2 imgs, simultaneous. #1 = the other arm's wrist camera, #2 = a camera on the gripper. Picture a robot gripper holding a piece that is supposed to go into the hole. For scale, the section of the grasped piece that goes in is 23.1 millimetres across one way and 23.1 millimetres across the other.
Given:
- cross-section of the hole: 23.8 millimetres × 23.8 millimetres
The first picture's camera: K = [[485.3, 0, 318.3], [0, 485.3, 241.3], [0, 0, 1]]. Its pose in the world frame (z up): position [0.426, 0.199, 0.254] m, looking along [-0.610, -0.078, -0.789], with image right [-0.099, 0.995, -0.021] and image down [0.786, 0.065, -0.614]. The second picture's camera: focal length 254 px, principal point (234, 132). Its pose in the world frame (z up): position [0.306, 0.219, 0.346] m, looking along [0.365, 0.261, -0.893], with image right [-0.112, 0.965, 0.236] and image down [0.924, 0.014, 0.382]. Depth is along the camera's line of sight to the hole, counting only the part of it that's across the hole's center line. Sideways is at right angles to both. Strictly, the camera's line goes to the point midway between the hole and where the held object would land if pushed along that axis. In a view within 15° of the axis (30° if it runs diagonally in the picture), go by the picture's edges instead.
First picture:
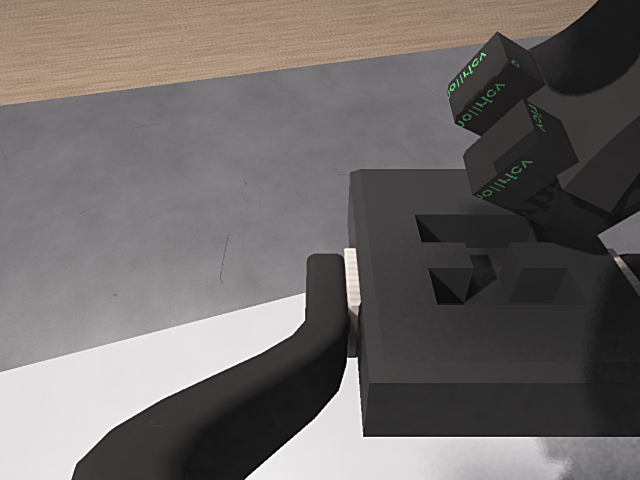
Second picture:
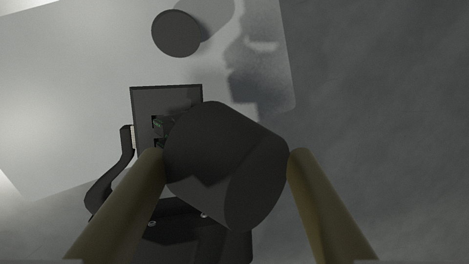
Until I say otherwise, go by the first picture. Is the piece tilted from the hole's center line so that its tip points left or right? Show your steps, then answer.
Tip at (510, 164)
20 mm back along its center line: (629, 68)
If it were straight, that would be at (549, 33)
The difference has a component of 89.5 px right
At about 8.37 px/mm, that's 89.5 / 8.37 = 10.7 mm
Its rear end leans asin(10.7 / 20) = 32° that way, so its tip points left
So: Left

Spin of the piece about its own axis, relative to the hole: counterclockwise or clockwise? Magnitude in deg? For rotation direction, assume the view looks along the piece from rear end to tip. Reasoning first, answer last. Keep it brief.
Across its tip, its midline runs from (458, 139) to (557, 187)
Matched to the hole, that would run from (457, 136) to (558, 190)
So it's rolled about 4° counterclockwise
So: Counterclockwise, 4°

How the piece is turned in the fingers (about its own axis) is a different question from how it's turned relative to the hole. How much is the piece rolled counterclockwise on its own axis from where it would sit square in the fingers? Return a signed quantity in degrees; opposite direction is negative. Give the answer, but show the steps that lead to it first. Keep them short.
Across its tip, its midline runs from (458, 139) to (557, 187)
Square in the fingers, that would run from (459, 141) to (557, 185)
So it's rolled about 2° clockwise
So: -2

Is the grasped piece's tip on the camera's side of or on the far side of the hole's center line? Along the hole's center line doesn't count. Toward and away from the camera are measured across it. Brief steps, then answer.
Tip at (510, 164), hole at (492, 254)
Gap along the axis ≈ 16.4 mm
Pushed straight in, it lands at (487, 243)
Its miss has a component of 9.5 px away from the camera
Scale that way ≈ 3.47 px/mm
Offset = 9.5 / 3.47 = 2.7 mm
So: Far side
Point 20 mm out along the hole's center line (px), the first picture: (522, 154)
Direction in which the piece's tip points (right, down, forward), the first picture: [-0.49, 0.51, 0.71]
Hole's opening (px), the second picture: (171, 131)
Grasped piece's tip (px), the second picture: (171, 131)
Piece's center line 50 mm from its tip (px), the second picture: (227, 165)
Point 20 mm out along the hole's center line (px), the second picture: (172, 137)
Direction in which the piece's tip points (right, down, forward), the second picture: [-0.69, -0.32, 0.64]
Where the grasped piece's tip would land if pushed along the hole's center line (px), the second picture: (171, 127)
